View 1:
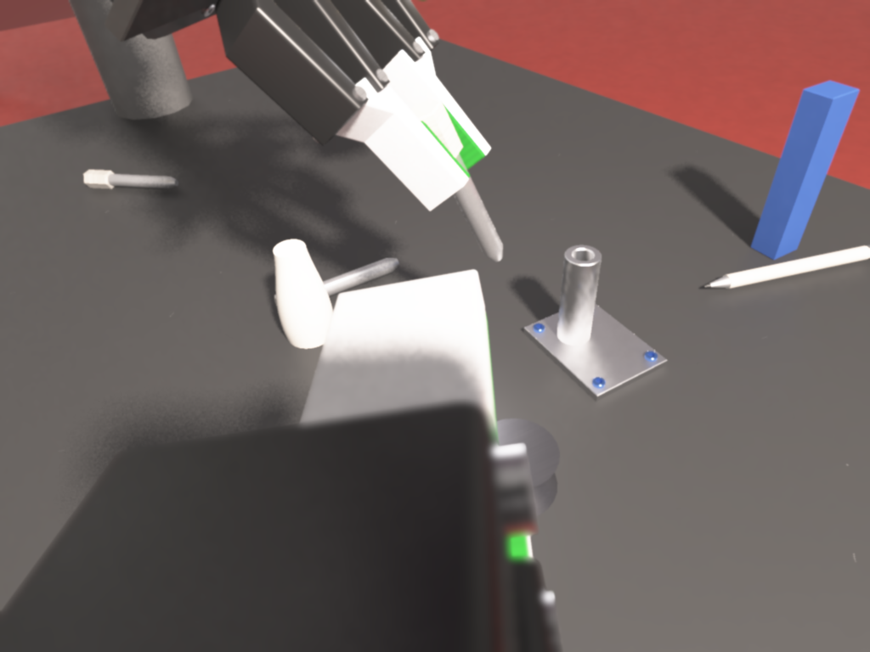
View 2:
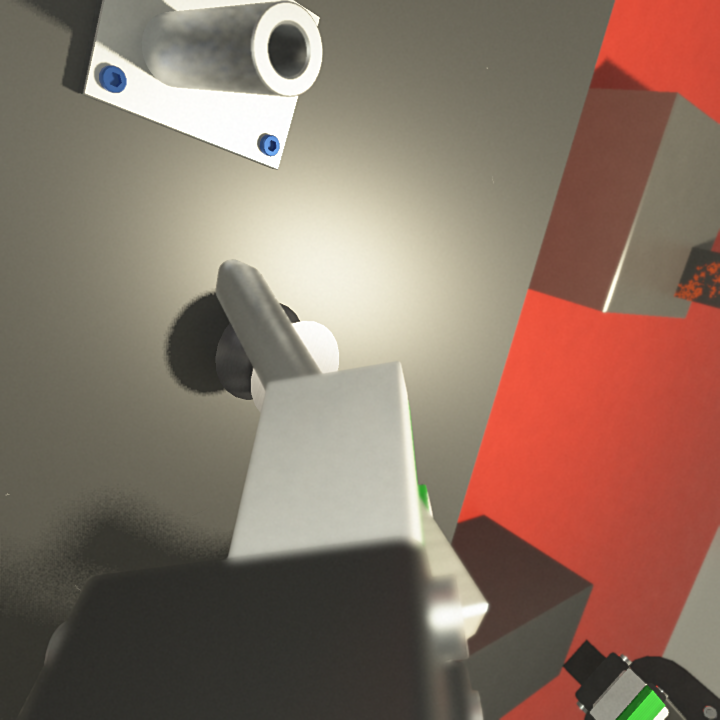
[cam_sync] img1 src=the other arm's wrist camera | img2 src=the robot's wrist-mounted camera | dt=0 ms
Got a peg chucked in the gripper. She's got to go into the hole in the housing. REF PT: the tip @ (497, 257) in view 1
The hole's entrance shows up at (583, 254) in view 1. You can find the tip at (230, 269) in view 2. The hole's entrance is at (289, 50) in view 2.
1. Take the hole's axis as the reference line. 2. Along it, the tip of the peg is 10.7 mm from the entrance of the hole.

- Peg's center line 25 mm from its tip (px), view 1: (475, 214)
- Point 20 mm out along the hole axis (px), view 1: (587, 216)
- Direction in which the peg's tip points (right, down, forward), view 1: [0.40, 0.61, 0.68]
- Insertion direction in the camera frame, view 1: [0.05, 0.76, 0.65]
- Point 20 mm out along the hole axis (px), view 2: (357, 50)
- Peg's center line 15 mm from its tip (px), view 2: (258, 318)
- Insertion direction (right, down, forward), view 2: [-0.65, -0.35, 0.68]
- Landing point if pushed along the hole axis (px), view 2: (202, 257)
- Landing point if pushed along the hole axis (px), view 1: (497, 278)
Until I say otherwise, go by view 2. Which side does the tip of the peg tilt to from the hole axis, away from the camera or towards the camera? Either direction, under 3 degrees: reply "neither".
Away
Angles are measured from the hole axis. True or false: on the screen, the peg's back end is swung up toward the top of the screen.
False
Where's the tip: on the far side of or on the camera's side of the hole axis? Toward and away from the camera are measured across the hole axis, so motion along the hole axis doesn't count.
Camera's side
